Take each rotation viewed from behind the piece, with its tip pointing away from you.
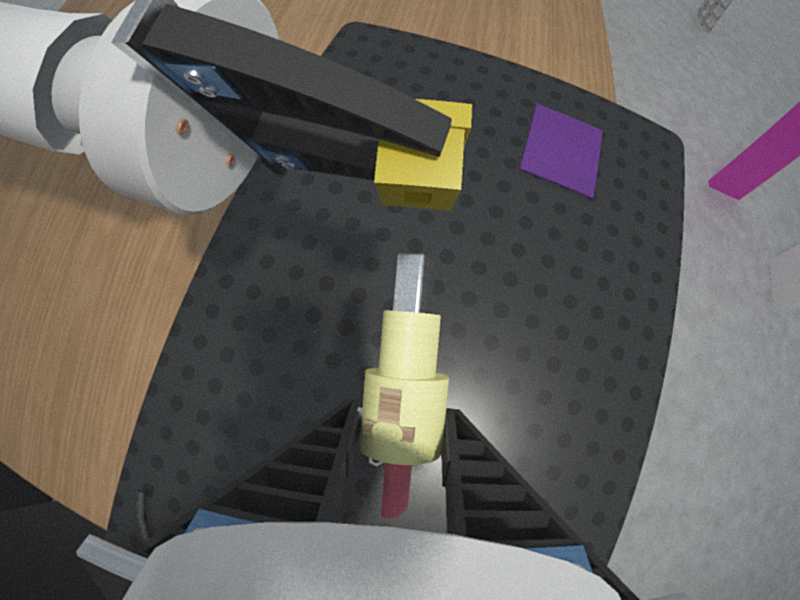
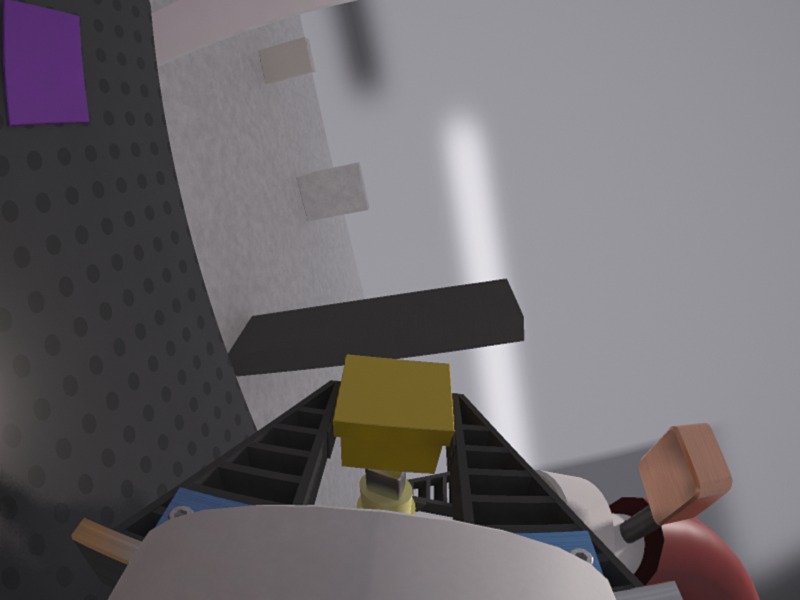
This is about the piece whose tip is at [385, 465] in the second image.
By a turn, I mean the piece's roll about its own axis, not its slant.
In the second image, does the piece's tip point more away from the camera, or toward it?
Toward
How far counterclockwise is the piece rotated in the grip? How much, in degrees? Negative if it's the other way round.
18
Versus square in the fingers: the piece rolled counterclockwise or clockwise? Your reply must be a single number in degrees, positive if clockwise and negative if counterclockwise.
-18
